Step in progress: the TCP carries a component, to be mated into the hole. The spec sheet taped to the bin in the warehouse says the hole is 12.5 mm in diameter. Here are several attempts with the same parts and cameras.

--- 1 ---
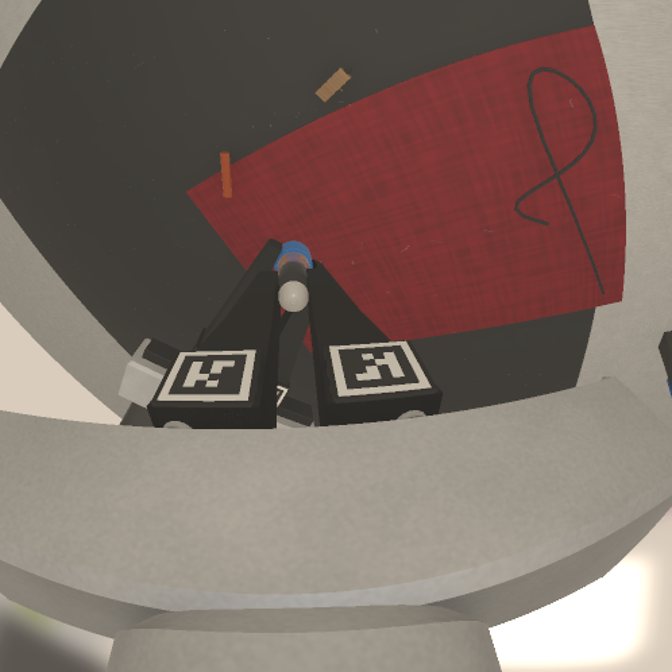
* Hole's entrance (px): (293, 272)
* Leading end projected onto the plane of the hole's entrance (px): (292, 263)
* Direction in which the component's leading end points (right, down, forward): [-0.01, -0.38, 0.93]

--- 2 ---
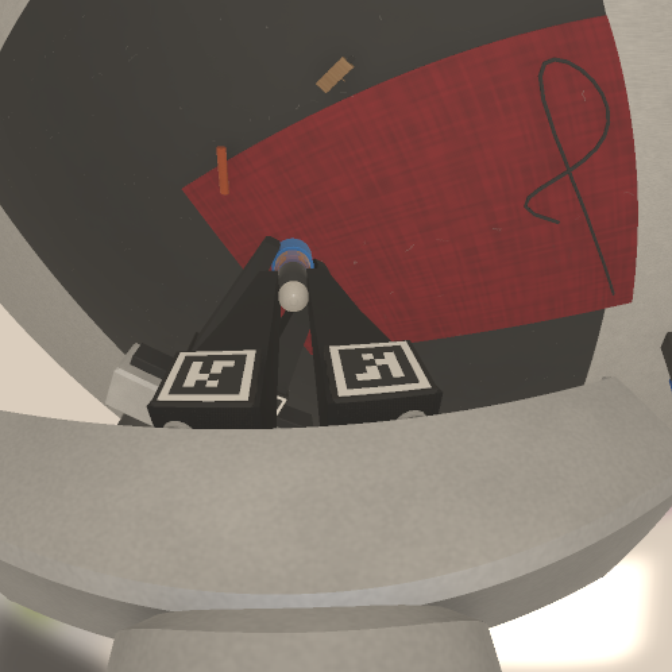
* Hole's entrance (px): (292, 273)
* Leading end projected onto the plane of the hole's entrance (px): (292, 273)
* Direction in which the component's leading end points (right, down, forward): [-0.02, -0.38, 0.93]

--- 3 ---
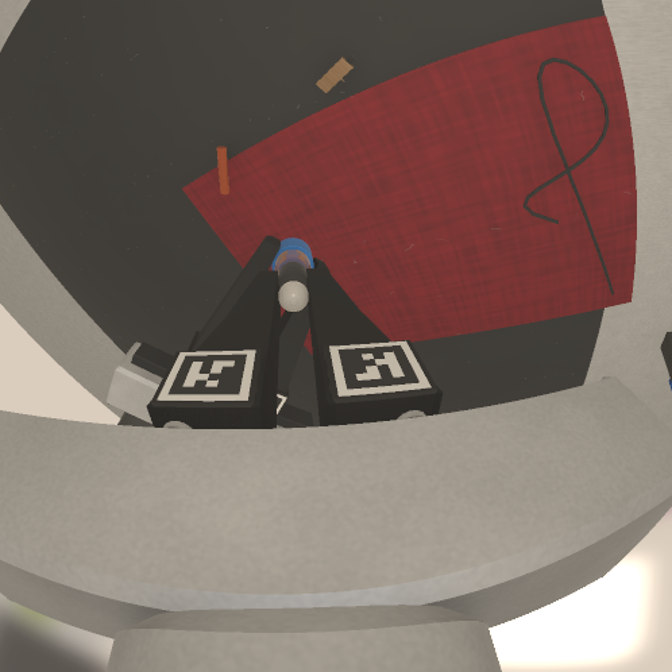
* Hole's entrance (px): (292, 272)
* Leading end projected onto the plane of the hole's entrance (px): (292, 272)
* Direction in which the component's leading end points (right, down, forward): [-0.01, -0.38, 0.93]

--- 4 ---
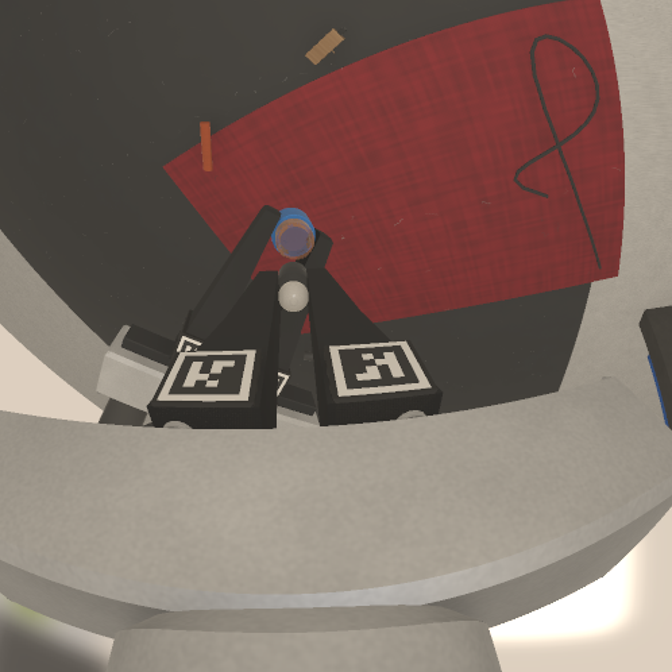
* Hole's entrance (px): (295, 241)
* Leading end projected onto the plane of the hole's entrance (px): (292, 274)
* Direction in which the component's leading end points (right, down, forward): [-0.01, -0.38, 0.93]

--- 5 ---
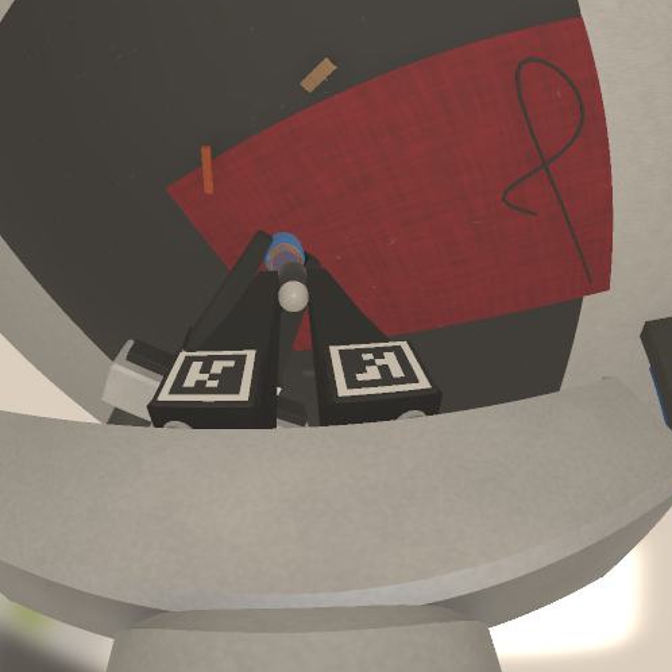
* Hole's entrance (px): (285, 264)
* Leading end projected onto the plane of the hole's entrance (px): (291, 267)
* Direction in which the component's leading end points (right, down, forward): [-0.01, -0.38, 0.93]

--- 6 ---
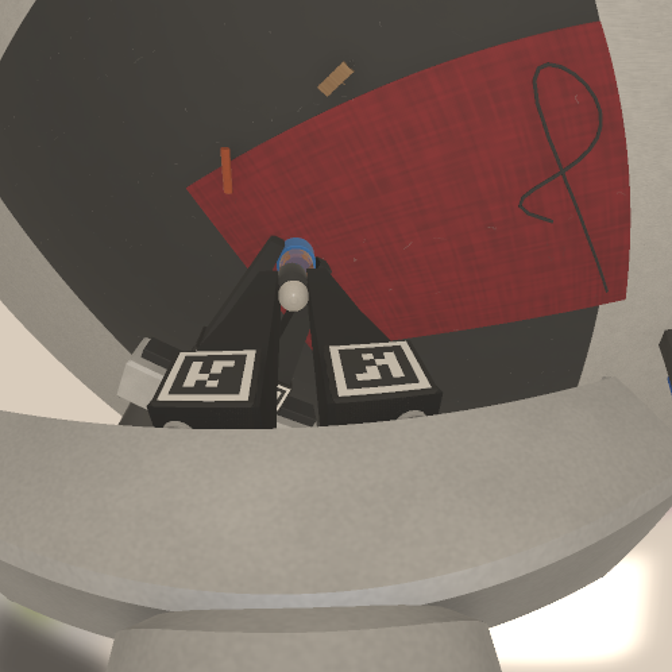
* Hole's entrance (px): (296, 270)
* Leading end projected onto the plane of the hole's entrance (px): (291, 266)
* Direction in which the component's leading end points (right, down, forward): [-0.03, -0.35, 0.94]

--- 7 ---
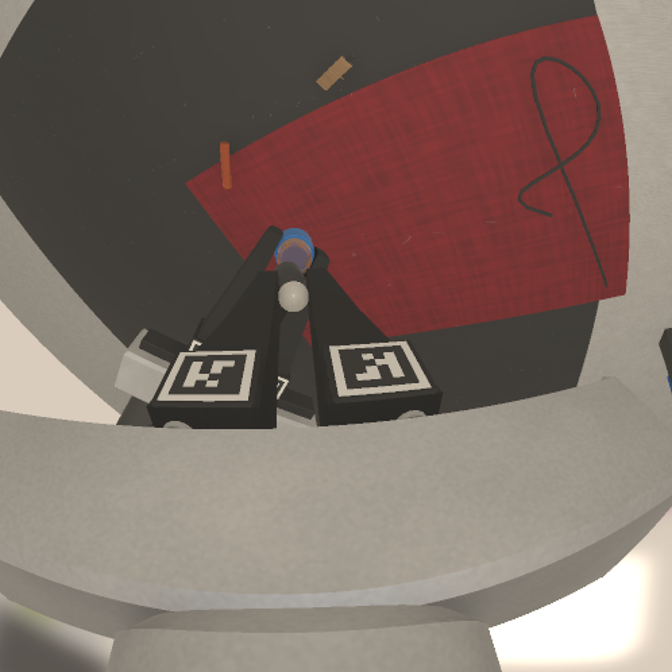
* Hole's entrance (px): (294, 259)
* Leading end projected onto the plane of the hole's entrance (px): (287, 264)
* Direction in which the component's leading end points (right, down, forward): [-0.12, -0.39, 0.91]

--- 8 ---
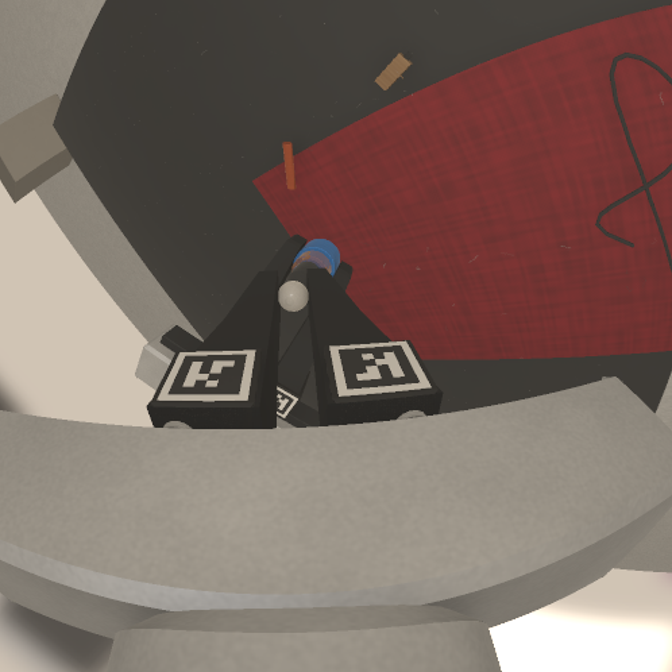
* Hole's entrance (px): (309, 273)
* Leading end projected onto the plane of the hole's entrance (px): (309, 273)
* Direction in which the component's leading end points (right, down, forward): [0.27, -0.38, 0.89]
